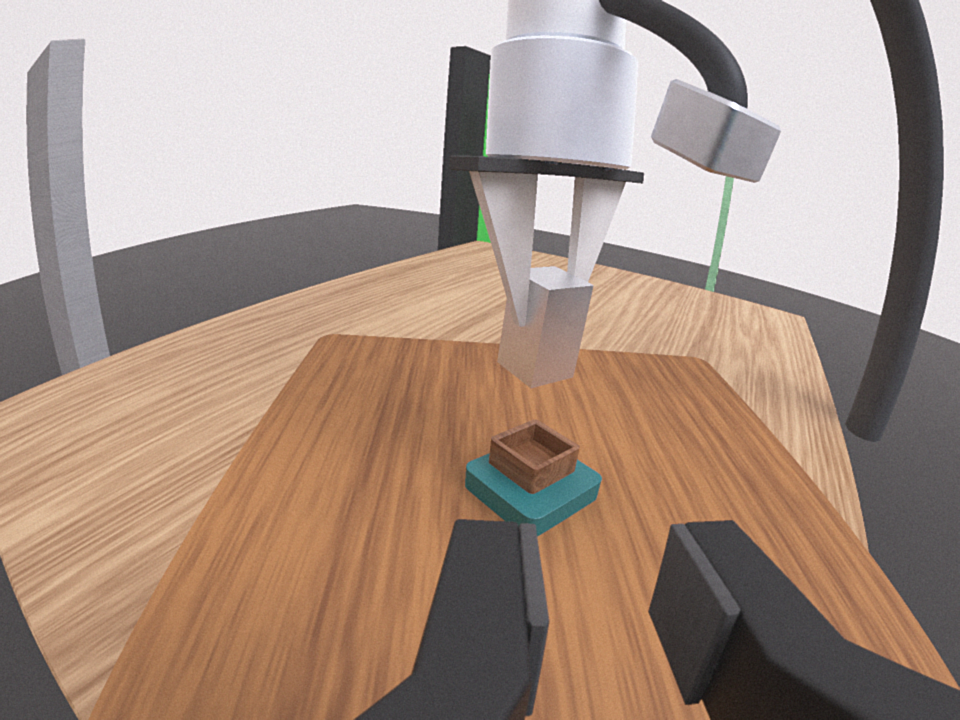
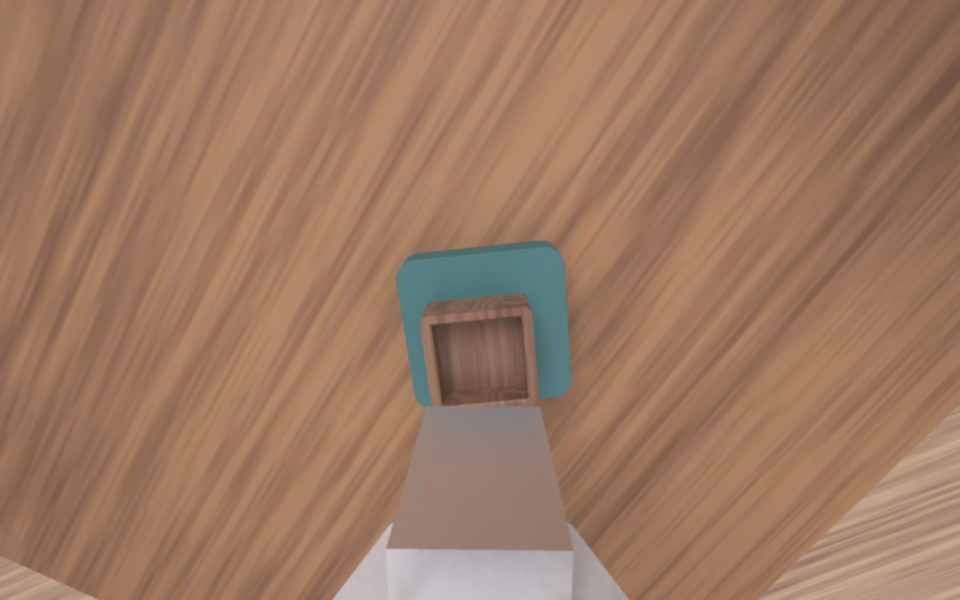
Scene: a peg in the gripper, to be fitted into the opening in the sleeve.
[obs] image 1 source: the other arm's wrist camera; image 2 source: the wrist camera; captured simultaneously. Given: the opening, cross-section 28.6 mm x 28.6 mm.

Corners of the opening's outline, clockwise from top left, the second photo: (430, 326), (521, 317), (528, 399), (442, 407)
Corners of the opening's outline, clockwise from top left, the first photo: (497, 438), (535, 422), (573, 446), (535, 465)
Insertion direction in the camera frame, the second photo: [0.01, -0.29, 0.96]
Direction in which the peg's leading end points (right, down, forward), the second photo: [0.02, -0.22, 0.97]

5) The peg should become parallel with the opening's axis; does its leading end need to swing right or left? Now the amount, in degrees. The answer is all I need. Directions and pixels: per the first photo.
Right, 3°

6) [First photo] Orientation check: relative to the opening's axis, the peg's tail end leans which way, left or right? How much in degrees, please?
Right, 3°

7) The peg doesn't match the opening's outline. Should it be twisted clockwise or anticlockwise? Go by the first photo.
anticlockwise

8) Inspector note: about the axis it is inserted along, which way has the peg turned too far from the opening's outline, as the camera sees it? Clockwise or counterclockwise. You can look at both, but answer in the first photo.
clockwise

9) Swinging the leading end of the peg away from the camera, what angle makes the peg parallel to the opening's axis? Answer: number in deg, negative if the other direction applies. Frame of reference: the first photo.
-2

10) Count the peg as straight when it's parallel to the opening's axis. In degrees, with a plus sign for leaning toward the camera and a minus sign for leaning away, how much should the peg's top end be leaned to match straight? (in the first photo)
-2°
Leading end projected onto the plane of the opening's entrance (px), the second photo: (483, 385)
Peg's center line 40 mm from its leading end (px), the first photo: (549, 295)
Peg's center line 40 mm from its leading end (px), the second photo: (480, 582)

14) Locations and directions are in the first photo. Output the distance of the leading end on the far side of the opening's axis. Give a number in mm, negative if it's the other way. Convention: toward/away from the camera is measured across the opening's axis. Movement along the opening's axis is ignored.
+5.0

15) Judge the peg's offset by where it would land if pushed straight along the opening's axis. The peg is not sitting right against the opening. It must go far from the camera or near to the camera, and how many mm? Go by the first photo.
Near to the camera, by 5.0 mm.
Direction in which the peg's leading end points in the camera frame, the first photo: [-0.12, 0.88, 0.46]
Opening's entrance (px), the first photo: (535, 442)
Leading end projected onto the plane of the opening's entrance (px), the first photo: (525, 436)
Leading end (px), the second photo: (483, 457)
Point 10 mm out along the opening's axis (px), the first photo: (538, 426)
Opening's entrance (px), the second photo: (480, 363)
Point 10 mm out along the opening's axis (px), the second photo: (480, 377)
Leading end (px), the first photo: (535, 369)

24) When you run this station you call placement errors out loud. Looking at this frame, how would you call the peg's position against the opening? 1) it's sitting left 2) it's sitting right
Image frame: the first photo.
1

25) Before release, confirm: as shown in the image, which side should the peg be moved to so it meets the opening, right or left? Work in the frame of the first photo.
Right

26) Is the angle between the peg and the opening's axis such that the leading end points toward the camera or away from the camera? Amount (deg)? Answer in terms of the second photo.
Away, 4°
